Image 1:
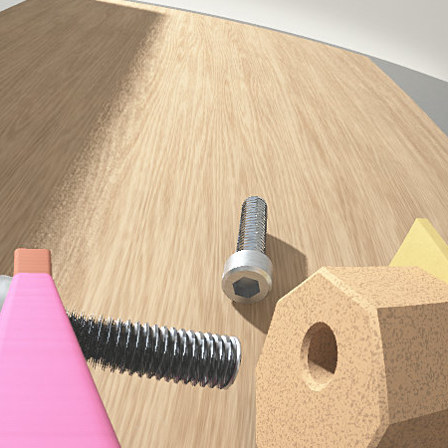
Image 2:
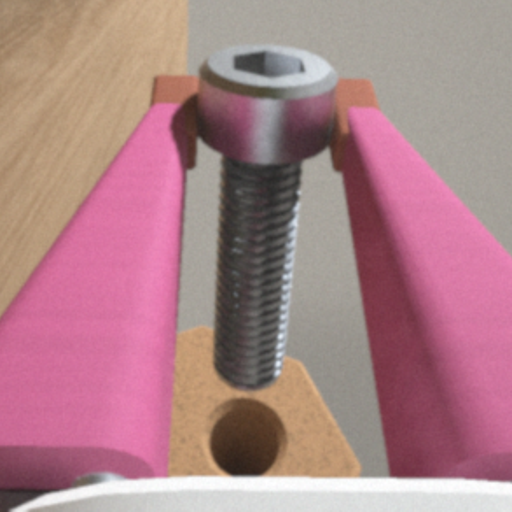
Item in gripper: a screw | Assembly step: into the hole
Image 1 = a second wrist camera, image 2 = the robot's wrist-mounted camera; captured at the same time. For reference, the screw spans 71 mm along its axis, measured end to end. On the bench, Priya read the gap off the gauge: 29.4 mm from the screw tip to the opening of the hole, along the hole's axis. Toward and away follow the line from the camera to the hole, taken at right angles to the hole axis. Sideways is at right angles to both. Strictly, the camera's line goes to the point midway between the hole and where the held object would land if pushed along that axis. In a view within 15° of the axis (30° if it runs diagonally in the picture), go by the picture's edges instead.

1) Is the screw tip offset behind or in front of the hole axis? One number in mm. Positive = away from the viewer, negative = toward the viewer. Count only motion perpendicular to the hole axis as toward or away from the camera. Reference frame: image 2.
-0.6
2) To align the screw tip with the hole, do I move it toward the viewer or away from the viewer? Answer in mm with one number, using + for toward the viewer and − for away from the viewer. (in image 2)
-0.6
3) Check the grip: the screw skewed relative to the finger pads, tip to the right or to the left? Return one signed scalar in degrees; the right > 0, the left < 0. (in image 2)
-1
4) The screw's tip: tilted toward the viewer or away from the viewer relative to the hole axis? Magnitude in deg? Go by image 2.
8° toward
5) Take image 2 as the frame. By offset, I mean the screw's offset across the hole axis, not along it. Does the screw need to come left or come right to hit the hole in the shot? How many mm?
Right, 0.6 mm
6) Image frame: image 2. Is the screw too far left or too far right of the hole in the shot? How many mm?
Left, 0.6 mm
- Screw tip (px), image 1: (231, 363)
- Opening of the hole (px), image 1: (317, 356)
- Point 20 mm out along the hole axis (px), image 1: (261, 359)
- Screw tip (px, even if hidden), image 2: (247, 364)
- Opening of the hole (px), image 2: (244, 438)
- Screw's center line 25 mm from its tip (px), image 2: (253, 272)
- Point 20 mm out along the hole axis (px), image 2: (248, 388)
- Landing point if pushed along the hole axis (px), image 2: (241, 440)
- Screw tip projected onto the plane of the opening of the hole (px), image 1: (317, 359)
